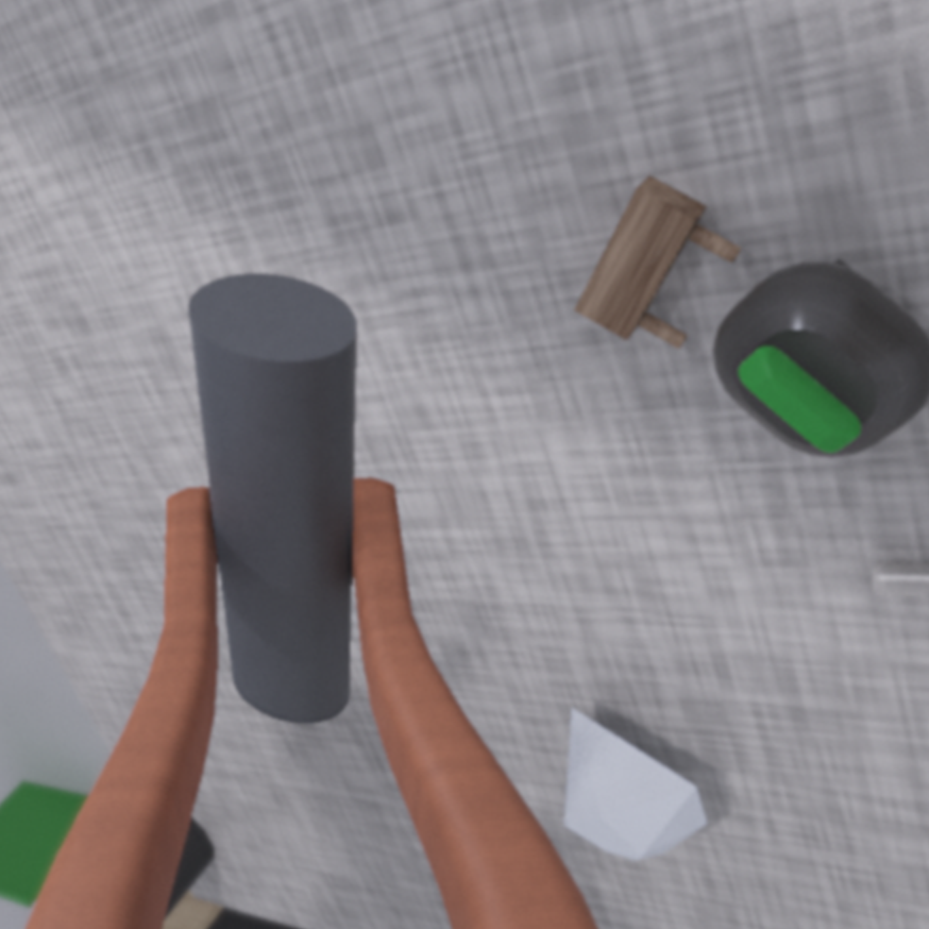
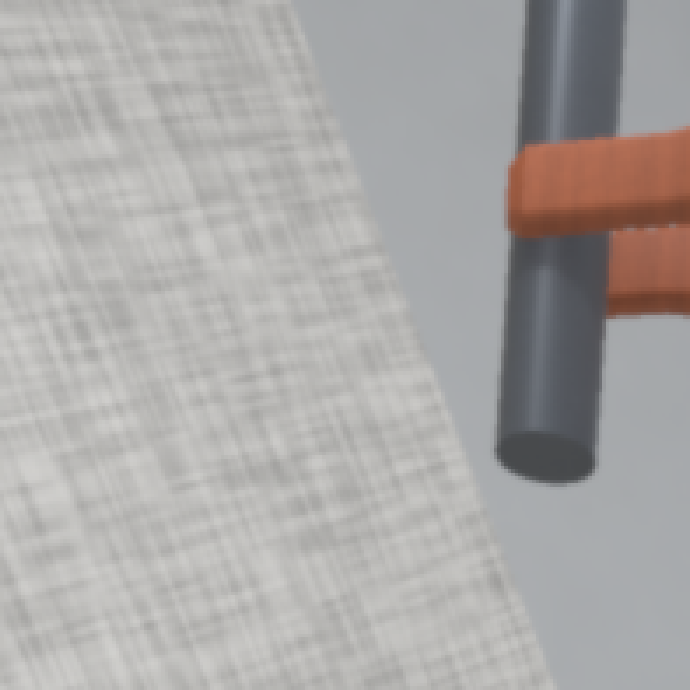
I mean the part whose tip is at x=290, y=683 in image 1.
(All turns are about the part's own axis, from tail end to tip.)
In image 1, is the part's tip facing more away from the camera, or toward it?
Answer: away
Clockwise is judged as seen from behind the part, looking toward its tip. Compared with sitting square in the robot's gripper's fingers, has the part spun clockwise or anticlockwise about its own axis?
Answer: clockwise
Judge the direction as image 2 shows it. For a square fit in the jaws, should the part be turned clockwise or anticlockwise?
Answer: clockwise
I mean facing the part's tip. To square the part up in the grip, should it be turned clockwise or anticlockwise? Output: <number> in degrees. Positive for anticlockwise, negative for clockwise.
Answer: -26
